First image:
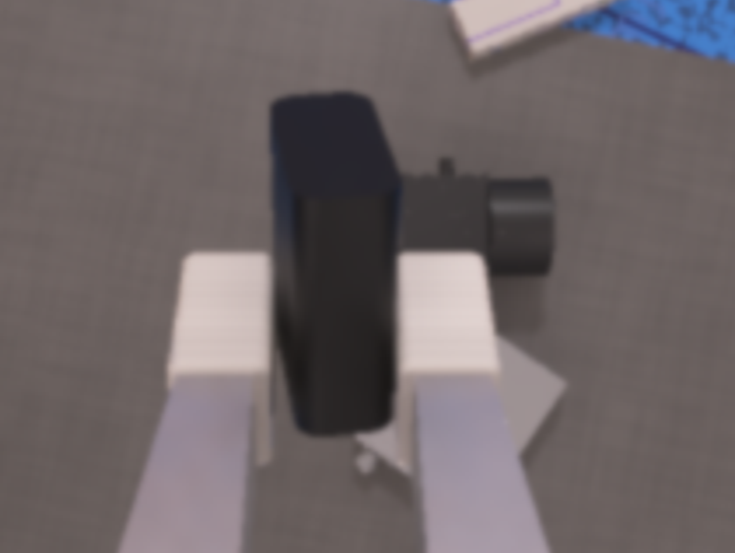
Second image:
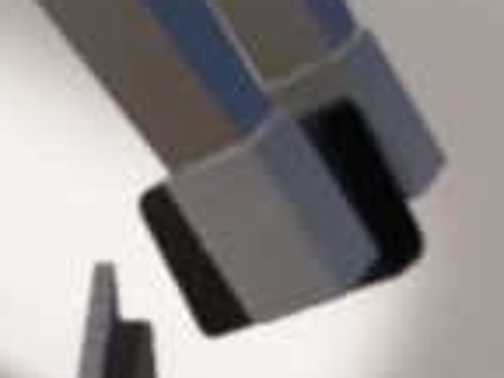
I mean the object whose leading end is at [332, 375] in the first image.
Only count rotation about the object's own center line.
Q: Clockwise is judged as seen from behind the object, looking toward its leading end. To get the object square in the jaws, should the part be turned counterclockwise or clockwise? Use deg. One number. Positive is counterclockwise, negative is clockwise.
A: -9
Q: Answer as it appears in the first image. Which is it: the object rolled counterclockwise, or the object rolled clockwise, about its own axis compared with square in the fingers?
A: Counterclockwise
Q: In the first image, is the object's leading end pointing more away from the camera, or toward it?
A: Away
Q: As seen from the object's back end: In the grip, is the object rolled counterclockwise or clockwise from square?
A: Counterclockwise
